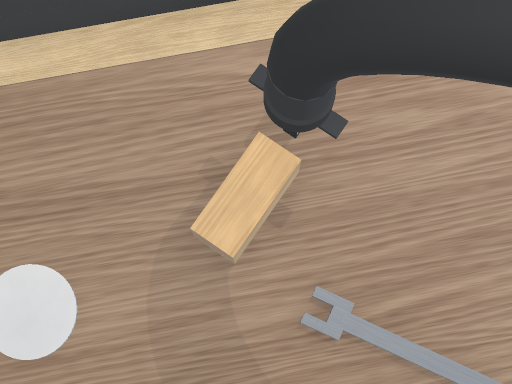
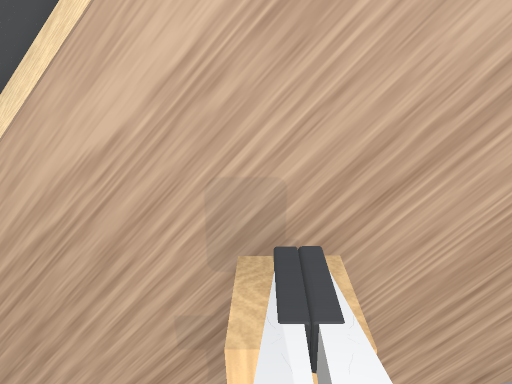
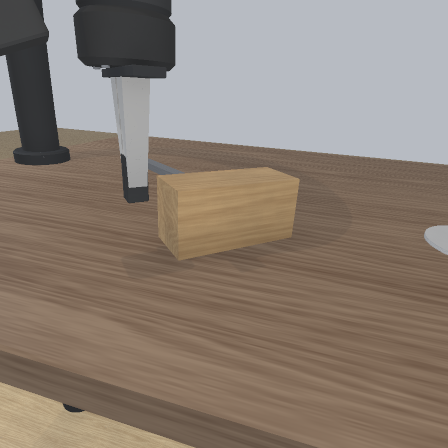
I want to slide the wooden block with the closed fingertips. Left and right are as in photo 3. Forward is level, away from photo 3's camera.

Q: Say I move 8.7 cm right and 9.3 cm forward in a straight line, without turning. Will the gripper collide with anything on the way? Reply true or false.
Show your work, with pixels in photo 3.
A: Path of the gripper's tip: [136, 199] to [239, 176]
Height above the table: 4.9 cm to 4.9 cm
After 1.9 cm, a finger hits the wooden block at [165, 193].
Answer: true
